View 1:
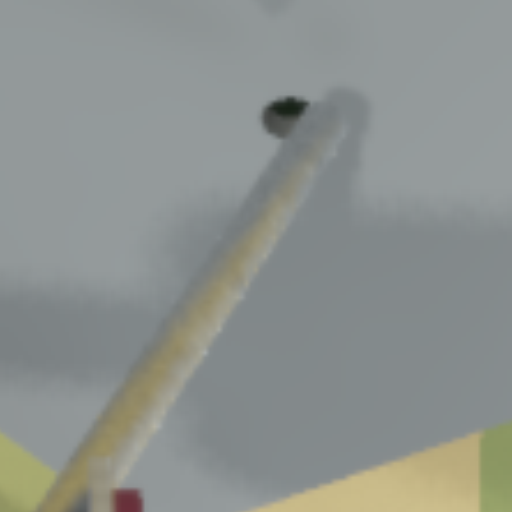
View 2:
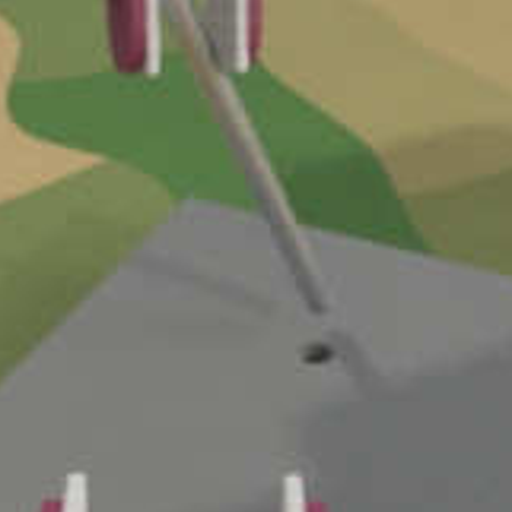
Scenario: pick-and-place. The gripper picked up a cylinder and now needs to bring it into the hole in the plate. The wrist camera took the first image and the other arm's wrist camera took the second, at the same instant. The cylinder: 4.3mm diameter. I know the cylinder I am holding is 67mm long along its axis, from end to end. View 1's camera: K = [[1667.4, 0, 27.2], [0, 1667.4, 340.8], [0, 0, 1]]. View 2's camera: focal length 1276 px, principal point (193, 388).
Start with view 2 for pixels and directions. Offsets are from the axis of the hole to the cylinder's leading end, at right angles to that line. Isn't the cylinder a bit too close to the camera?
No
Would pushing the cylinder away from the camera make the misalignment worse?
Yes
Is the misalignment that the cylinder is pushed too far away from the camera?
Yes
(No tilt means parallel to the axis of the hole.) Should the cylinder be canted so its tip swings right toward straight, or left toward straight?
Left
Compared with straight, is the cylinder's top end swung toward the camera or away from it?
The top end is swung toward the camera.
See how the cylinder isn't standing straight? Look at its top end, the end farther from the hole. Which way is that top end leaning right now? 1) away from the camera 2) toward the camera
2
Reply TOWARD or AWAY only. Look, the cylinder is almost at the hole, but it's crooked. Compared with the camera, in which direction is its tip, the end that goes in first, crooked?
AWAY
